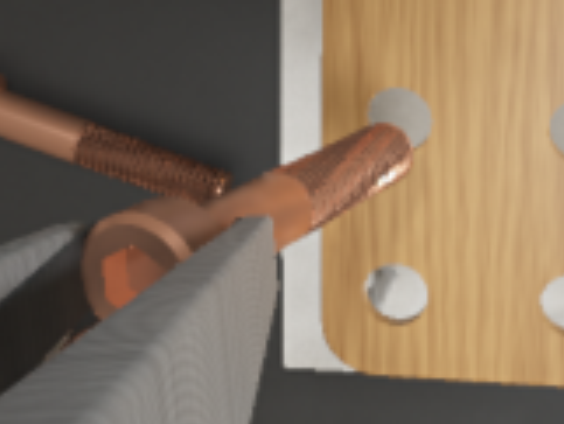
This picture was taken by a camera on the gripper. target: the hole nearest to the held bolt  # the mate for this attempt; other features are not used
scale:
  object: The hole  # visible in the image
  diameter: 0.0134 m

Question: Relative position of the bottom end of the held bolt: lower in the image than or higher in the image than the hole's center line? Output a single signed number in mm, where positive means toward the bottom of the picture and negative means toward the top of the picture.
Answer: 3.3
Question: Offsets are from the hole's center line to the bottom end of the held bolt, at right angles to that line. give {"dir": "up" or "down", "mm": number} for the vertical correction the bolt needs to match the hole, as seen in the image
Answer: {"dir": "up", "mm": 3.3}
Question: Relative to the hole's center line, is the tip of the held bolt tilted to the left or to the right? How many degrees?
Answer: Right, 15 deg
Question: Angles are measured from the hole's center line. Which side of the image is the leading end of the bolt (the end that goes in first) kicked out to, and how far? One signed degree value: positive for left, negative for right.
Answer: -15°
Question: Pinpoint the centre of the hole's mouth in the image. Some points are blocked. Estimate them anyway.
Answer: (398, 120)
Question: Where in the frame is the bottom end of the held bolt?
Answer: (386, 152)
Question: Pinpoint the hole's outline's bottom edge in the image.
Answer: (399, 153)
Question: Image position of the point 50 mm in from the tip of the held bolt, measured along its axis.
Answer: (237, 230)
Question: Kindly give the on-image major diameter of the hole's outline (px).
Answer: 68 px
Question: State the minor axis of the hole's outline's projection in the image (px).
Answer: 65 px
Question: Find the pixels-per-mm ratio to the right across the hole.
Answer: 5.0
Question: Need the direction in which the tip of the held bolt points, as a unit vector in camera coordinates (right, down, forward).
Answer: [0.29, -0.23, 0.93]
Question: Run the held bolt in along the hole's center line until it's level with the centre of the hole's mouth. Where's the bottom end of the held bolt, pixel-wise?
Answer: (398, 136)
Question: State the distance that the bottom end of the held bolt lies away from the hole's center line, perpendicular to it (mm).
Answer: 3.3 mm
